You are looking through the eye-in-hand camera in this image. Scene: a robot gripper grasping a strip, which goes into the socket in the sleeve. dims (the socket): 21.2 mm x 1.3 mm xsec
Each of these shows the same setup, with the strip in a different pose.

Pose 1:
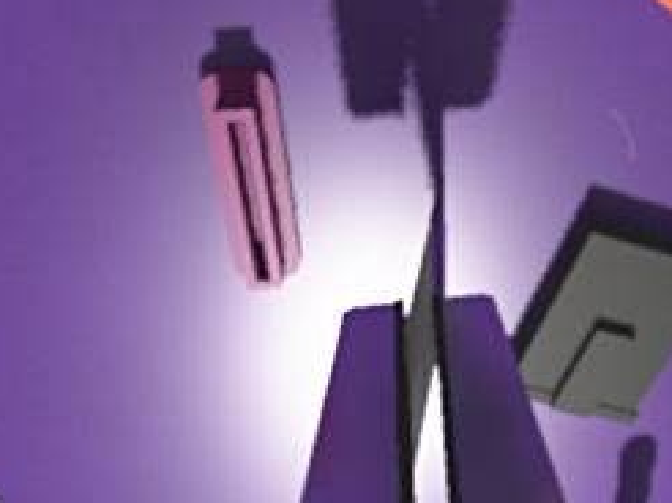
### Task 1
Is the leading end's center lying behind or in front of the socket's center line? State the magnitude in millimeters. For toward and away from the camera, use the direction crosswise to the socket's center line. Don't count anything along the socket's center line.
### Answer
Behind, 4.7 mm
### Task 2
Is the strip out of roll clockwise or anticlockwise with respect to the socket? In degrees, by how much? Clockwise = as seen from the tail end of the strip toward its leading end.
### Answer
Clockwise, 2 deg
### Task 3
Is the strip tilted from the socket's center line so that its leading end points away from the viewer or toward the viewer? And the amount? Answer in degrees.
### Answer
Toward, 2 deg
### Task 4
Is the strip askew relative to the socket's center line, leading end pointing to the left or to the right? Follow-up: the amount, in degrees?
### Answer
Right, 10 deg
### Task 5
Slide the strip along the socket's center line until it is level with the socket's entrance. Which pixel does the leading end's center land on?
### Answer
[443, 244]

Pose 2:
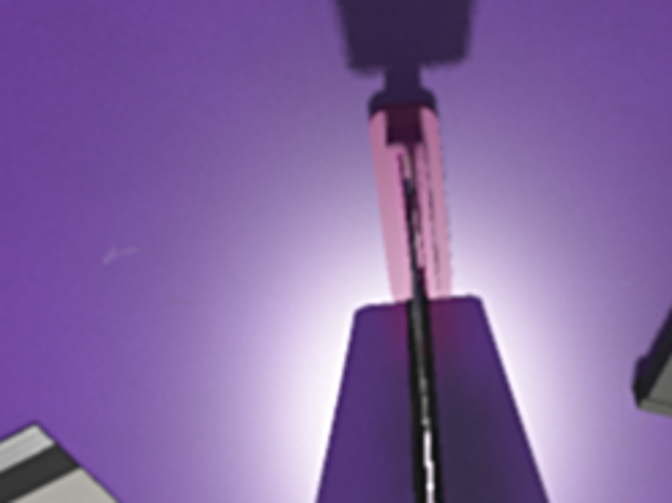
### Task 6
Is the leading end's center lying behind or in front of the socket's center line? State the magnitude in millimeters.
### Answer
0.0 mm
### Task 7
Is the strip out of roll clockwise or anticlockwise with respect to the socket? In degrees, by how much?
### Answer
0 deg
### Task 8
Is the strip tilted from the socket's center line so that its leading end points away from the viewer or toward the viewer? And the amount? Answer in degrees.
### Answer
0 deg
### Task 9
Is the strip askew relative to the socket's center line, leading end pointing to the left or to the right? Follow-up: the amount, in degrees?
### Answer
0 deg
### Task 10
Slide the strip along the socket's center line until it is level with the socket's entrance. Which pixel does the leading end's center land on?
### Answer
[414, 232]

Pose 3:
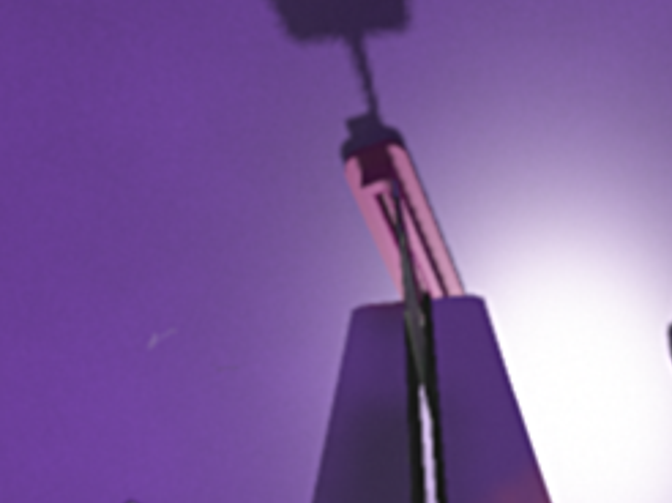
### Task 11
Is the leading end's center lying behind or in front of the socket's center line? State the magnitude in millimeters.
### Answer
In front, 6.4 mm
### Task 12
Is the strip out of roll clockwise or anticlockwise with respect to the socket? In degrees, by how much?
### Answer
Clockwise, 10 deg
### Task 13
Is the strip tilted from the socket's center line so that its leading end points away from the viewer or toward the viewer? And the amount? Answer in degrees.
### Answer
0 deg
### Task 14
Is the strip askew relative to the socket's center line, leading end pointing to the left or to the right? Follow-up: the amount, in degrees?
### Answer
Left, 1 deg
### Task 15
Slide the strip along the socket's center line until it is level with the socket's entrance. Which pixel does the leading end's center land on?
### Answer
[408, 218]

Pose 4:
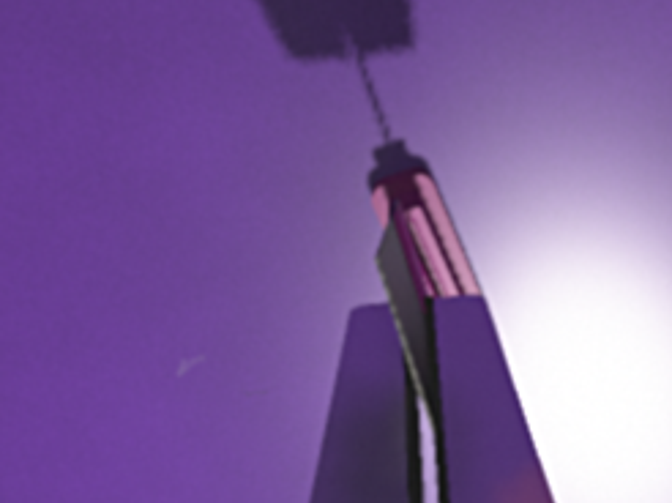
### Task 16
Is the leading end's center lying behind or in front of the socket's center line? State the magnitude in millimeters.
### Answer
In front, 6.5 mm
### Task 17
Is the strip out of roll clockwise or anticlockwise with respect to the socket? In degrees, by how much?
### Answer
Clockwise, 4 deg
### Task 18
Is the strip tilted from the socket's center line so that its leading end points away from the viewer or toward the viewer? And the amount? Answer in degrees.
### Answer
Away, 17 deg
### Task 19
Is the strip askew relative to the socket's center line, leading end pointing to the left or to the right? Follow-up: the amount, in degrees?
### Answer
Right, 4 deg
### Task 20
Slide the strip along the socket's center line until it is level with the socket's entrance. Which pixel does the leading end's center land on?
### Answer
[419, 246]

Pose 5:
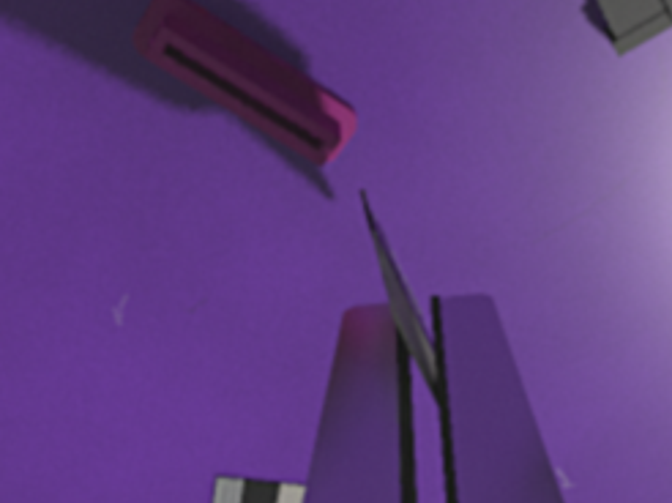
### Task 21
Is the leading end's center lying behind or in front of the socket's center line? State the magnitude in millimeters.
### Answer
Behind, 15.8 mm
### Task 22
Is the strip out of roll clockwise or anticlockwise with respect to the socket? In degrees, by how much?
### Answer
Clockwise, 32 deg
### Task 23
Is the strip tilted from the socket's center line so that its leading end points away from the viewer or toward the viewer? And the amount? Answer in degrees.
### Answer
Away, 2 deg
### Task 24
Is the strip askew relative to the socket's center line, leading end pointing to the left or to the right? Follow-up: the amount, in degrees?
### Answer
Left, 5 deg
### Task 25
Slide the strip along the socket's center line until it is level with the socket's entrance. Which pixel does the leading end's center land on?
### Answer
[390, 221]

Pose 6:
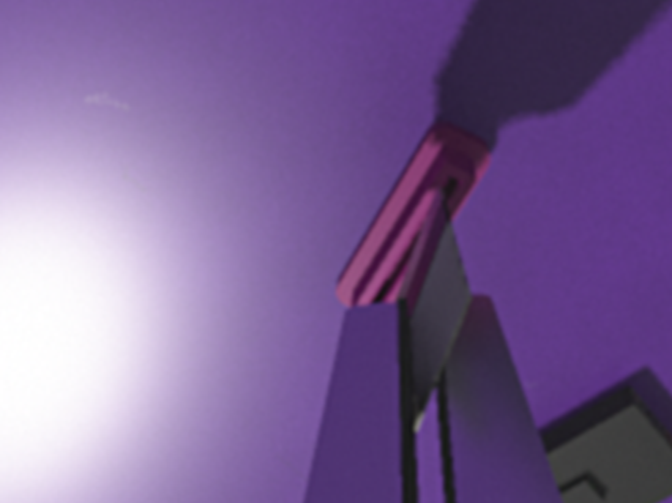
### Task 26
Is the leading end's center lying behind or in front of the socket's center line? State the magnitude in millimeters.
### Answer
Behind, 0.3 mm
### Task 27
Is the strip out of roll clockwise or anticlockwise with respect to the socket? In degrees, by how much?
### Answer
Anticlockwise, 10 deg
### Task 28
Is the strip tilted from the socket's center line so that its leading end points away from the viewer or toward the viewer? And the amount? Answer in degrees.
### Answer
Away, 5 deg
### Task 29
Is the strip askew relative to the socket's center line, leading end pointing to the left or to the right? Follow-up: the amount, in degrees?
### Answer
Left, 3 deg
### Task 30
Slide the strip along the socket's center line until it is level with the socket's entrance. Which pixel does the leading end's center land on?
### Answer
[411, 251]

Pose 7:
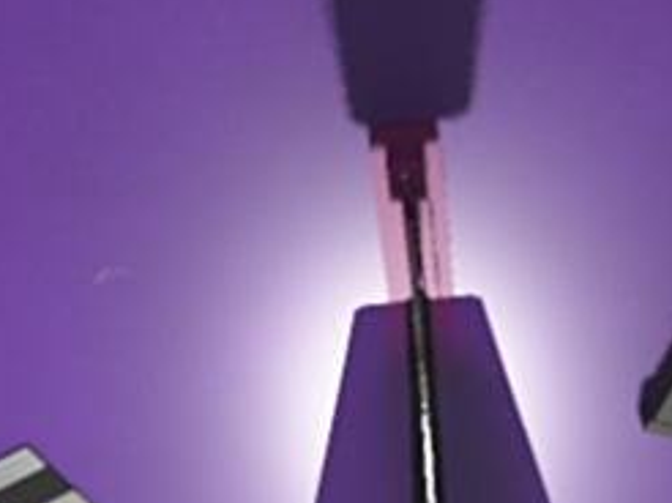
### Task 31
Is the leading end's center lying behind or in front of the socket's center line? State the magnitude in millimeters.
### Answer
In front, 0.1 mm
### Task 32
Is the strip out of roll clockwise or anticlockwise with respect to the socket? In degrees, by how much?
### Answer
0 deg
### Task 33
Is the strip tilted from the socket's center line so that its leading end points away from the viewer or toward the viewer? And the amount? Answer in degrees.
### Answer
0 deg
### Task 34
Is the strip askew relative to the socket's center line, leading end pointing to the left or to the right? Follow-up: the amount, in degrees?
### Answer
0 deg
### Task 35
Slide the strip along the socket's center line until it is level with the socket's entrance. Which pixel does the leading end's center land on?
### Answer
[414, 253]

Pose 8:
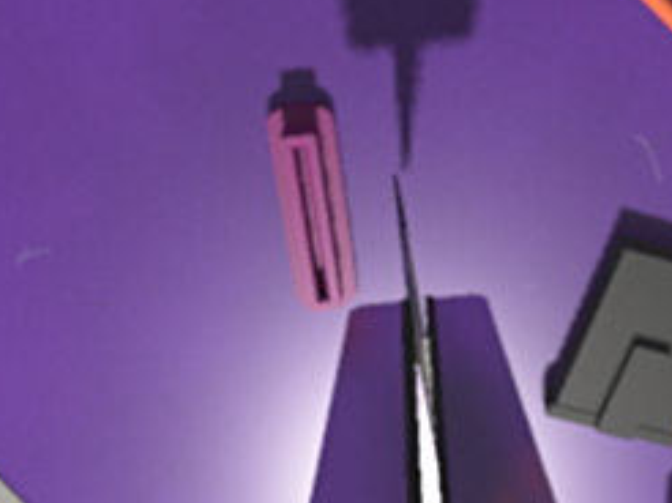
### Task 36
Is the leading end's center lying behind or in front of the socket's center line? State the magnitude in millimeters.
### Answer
In front, 2.9 mm
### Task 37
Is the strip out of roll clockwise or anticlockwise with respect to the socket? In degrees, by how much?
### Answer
0 deg
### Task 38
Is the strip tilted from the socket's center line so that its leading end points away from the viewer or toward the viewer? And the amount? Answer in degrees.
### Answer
Toward, 13 deg
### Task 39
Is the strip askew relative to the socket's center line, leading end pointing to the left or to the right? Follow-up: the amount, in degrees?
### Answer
Left, 7 deg
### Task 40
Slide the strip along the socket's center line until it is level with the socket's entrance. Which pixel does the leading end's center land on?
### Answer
[401, 212]
